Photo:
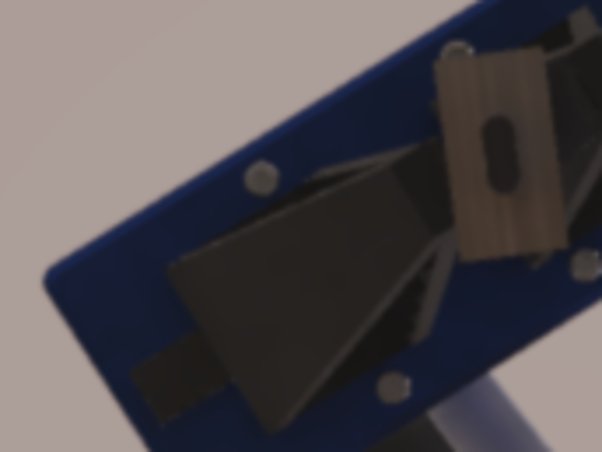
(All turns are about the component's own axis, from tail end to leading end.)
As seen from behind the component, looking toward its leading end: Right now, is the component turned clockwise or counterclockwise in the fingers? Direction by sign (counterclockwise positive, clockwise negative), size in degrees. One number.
24.2
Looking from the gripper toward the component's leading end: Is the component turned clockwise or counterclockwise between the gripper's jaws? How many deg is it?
Counterclockwise, 24.2 degrees
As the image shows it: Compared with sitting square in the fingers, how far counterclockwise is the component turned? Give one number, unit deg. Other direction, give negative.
-24.2
